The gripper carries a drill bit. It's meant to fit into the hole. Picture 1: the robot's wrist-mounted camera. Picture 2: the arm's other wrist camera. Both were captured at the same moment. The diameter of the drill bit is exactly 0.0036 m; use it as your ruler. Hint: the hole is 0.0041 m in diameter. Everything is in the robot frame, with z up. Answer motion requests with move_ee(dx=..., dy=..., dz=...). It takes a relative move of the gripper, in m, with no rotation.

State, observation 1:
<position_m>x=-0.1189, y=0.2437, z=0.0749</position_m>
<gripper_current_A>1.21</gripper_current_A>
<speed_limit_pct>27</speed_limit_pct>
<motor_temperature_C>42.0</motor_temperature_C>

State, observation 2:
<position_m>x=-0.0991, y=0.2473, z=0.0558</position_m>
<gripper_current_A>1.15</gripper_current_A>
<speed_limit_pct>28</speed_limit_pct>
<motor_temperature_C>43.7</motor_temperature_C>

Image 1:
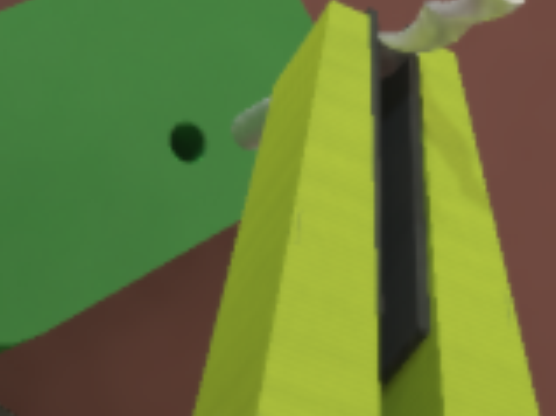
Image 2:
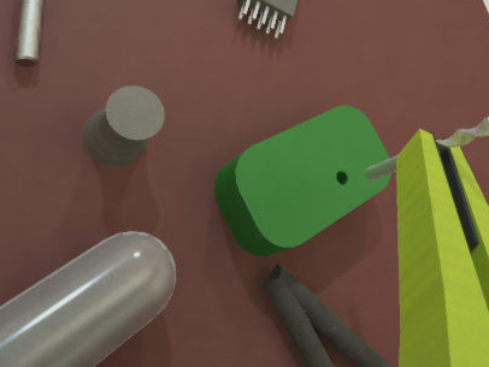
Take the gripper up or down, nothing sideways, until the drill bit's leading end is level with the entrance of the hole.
move_ee(dx=0.0000, dy=0.0000, dz=-0.0144)
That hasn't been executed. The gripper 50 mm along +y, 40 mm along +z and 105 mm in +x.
move_ee(dx=0.1050, dy=0.0500, dz=0.0400)
